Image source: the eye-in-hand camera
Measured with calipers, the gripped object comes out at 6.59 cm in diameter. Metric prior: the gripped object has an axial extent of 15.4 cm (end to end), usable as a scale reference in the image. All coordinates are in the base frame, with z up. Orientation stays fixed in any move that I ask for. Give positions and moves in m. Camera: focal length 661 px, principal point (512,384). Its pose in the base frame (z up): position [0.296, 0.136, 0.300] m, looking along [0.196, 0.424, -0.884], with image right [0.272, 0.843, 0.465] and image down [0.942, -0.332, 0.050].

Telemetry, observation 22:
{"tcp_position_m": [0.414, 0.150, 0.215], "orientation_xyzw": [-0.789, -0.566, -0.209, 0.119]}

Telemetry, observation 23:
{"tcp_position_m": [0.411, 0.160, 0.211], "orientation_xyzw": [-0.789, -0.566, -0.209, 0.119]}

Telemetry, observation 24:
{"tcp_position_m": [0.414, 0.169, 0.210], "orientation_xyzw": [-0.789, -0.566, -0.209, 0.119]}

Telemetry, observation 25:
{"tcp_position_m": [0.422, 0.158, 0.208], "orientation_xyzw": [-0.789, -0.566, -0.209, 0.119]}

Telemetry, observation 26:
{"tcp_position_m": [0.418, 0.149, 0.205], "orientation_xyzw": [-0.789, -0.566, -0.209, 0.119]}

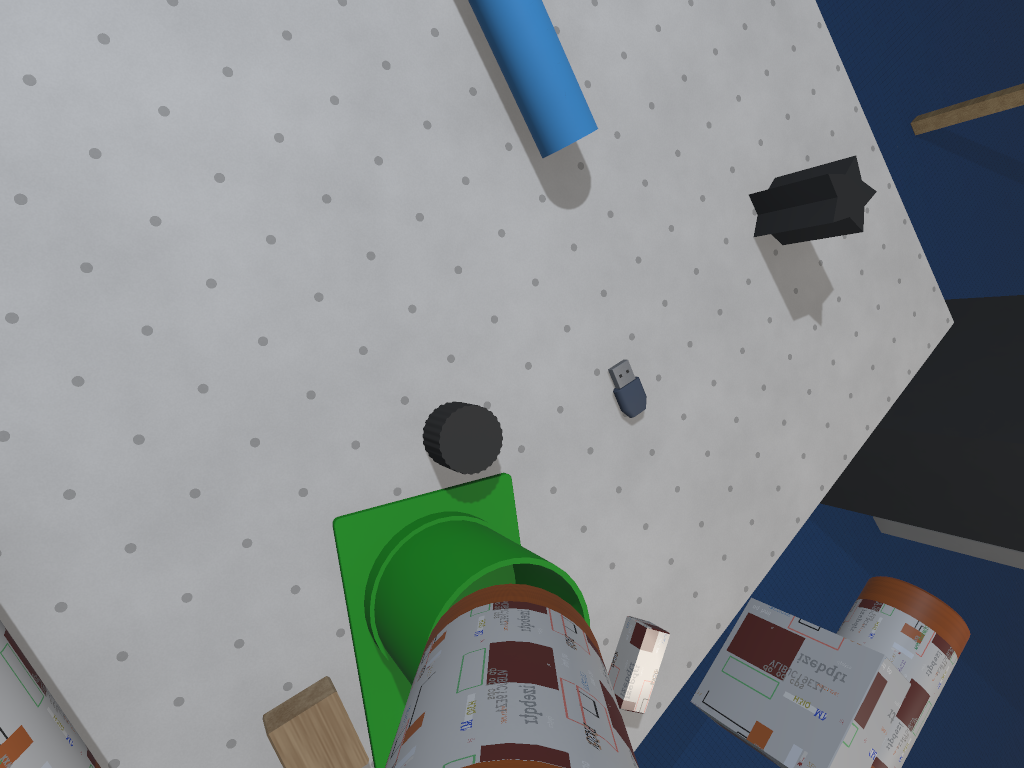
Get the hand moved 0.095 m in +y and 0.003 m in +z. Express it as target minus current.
[0.000, 0.095, 0.003]
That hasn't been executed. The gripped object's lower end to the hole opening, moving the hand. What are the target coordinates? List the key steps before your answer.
Now at [0.418, 0.149, 0.205]
Move by [0.003, 0.008, -0.016]
x: 0.418 + 0.003 = 0.421
y: 0.149 + 0.008 = 0.157
z: 0.205 - 0.016 = 0.189
=> [0.421, 0.157, 0.189]
